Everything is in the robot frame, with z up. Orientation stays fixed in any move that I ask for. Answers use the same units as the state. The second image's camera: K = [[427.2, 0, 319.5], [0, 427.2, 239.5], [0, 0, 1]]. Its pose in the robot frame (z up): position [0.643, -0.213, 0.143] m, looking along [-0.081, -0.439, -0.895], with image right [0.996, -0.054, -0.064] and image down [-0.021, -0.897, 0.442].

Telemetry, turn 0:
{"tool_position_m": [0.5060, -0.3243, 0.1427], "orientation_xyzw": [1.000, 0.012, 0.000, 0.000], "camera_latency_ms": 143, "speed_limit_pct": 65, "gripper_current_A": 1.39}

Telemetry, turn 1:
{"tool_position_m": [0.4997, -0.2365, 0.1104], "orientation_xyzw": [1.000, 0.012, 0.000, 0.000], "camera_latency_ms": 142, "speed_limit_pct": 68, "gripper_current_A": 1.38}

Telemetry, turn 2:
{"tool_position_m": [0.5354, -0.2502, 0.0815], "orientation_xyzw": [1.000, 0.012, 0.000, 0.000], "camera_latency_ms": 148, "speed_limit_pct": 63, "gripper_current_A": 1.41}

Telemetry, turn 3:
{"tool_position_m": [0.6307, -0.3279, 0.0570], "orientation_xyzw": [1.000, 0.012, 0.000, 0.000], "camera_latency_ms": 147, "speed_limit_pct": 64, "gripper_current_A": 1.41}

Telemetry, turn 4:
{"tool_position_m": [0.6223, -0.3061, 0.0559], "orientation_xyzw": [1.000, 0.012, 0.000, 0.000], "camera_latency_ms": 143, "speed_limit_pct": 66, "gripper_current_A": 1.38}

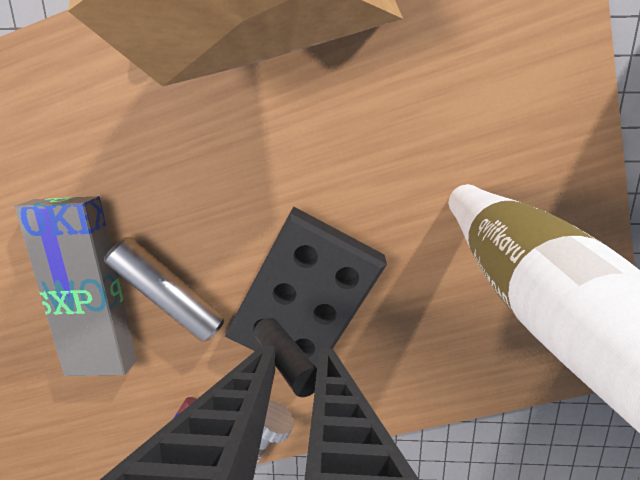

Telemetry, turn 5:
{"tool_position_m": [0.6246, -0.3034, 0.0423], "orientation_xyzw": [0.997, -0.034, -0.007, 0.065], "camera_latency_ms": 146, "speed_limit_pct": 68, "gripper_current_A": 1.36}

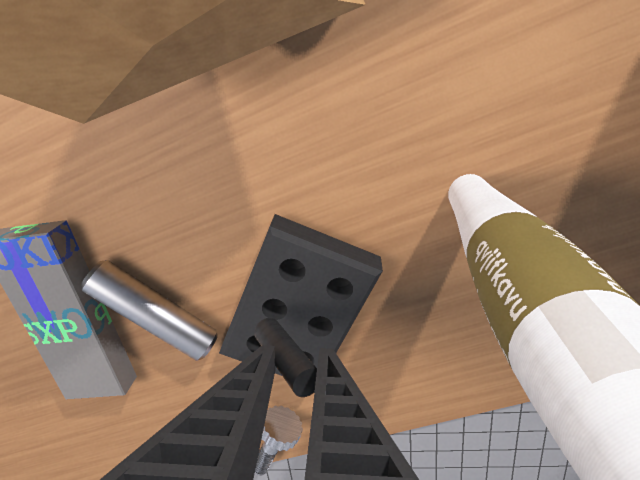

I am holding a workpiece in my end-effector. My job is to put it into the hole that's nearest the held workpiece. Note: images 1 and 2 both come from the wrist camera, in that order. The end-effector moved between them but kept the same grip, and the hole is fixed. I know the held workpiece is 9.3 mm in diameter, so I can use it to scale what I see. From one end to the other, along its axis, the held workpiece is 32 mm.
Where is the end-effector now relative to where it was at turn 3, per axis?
[-0.0061, 0.0245, -0.0147]
